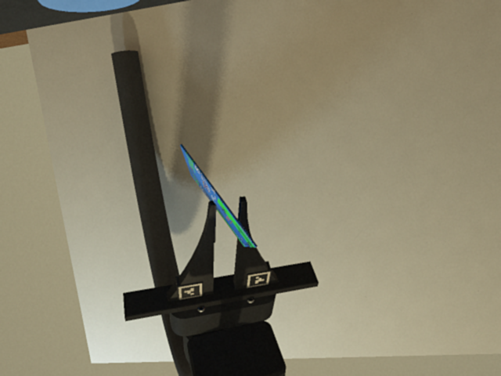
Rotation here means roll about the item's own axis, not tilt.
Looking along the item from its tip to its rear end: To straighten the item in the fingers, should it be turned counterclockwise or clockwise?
clockwise
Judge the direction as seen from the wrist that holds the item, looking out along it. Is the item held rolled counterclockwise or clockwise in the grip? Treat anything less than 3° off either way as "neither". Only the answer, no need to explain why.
clockwise
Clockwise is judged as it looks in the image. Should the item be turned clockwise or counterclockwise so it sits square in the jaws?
clockwise
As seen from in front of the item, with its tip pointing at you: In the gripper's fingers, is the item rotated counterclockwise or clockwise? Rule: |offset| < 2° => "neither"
counterclockwise
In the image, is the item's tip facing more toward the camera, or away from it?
toward
